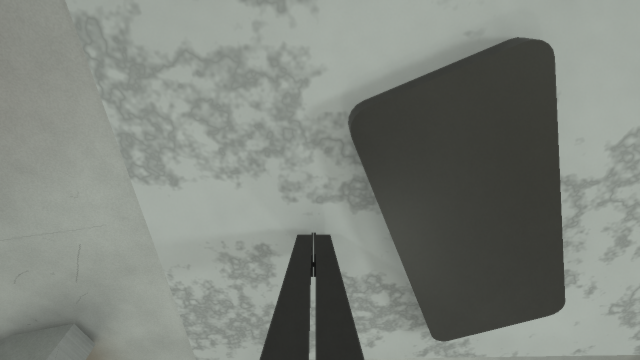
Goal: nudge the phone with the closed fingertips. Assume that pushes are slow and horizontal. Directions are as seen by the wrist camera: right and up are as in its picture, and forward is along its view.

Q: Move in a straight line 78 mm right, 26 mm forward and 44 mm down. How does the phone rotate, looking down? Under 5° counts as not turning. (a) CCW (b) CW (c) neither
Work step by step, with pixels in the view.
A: The push goes from (313, 243) to (455, 313).
In the view, it goes mostly right.
The center of mass is at (472, 227).
The push's line passes below the center of mass.
Pushing right, below the center of mass, turns it counterclockwise.
Answer: a
